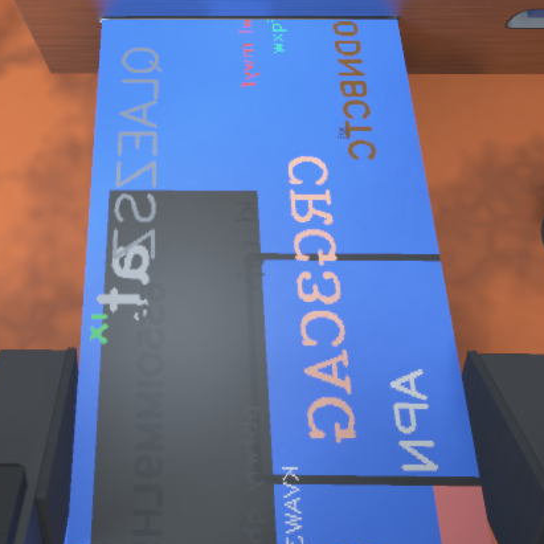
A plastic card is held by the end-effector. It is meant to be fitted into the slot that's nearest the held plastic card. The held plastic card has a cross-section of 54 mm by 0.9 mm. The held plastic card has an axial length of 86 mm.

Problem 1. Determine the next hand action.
It's lined up and straight, so push it straight in.
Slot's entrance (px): [248, 19]
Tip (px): [248, 20]
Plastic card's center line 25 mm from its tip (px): [256, 151]
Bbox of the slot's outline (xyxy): [106, 17, 392, 21]
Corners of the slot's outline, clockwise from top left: [106, 17], [392, 17], [390, 21], [107, 21]
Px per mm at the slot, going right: 5.5
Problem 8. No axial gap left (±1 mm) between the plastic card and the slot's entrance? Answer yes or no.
Yes
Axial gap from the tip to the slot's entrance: 0.2 mm
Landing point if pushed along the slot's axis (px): [248, 19]
